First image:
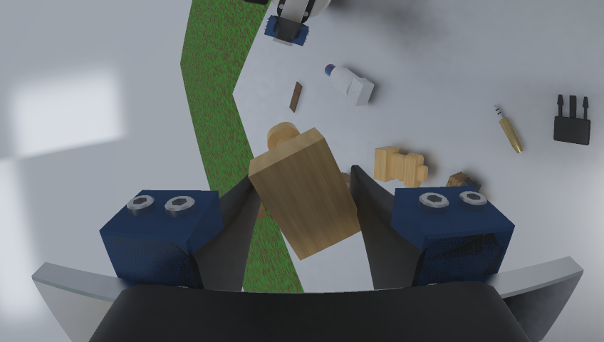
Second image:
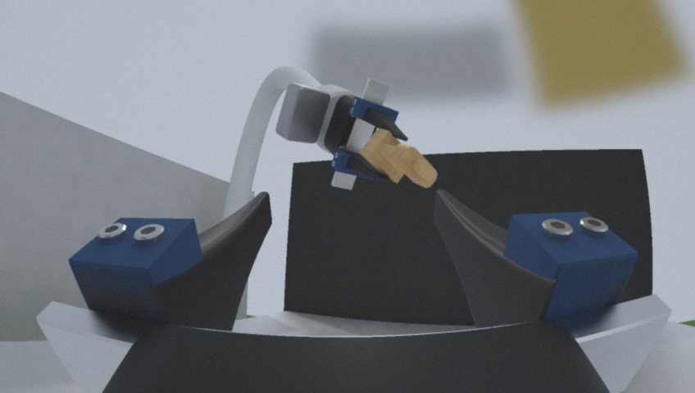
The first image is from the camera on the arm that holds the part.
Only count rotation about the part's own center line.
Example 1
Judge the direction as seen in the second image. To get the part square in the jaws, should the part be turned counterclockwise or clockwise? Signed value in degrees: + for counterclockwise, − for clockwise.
25
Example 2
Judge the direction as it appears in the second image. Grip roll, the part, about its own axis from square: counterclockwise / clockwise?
clockwise
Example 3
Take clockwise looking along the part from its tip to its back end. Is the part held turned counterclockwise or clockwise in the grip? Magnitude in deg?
25 degrees clockwise
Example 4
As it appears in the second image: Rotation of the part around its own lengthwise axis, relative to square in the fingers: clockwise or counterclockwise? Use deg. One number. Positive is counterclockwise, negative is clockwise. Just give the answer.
-25
